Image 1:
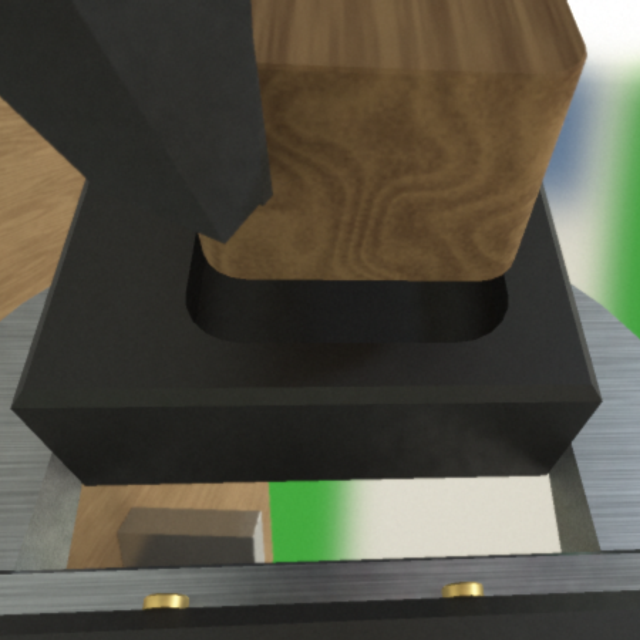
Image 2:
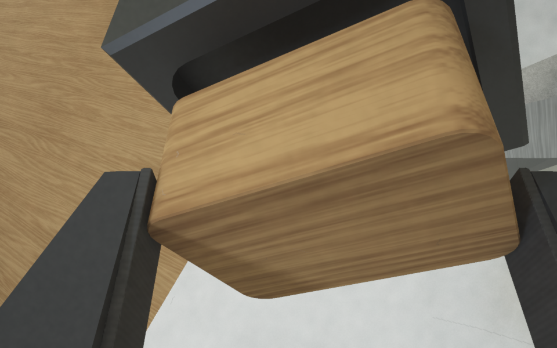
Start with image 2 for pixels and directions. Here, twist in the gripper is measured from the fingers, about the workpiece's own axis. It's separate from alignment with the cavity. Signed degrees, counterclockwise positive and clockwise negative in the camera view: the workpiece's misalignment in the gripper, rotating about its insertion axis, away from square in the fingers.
28°
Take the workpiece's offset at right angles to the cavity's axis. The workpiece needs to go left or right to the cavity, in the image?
Right
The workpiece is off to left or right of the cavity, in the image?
Left
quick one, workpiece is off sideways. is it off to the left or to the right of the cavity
to the left
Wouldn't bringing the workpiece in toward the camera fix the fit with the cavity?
No
